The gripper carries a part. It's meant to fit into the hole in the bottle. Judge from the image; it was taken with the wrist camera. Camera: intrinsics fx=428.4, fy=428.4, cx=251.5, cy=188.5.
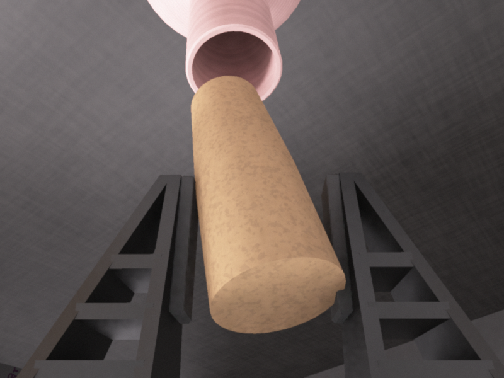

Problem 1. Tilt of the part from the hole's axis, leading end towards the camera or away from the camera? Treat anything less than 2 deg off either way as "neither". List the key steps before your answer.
If it were straight, the part would be seen about 36° from end-on
It's seen about 35° from end-on
Its tail end leans 36 - 35 = 1° towards the camera, so its leading end points away from the camera
Answer: neither
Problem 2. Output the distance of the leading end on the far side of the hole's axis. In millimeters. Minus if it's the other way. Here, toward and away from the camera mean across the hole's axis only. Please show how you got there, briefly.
Leading end at (225, 106), hole at (234, 71)
Gap along the axis ≈ 8.6 mm
Pushed straight in, it lands at (224, 83)
Its miss has a component of 11.2 px away from the camera
Scale that way ≈ 4.01 px/mm
Offset = 11.2 / 4.01 = 2.8 mm
Answer: 2.8
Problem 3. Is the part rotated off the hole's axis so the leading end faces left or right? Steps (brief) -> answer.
Leading end at (225, 106)
30 mm back along its center line: (255, 214)
If it were straight, that would be at (232, 219)
The difference has a component of 23.3 px right
At about 6.29 px/mm, that's 23.3 / 6.29 = 3.7 mm
Its tail end leans asin(3.7 / 30) = 7° that way, so its leading end points left
Answer: Left
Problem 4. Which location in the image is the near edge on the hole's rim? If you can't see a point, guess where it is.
(231, 31)
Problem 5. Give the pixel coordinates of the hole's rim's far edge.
(236, 106)
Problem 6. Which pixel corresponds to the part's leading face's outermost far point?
(228, 133)
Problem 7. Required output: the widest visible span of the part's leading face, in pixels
69
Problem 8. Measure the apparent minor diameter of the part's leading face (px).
57
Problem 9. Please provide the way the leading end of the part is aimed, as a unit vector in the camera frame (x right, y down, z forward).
[-0.20, -0.70, 0.68]
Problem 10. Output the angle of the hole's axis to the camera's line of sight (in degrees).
32
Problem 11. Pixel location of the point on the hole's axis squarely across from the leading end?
(236, 94)
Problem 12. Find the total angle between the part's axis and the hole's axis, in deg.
7
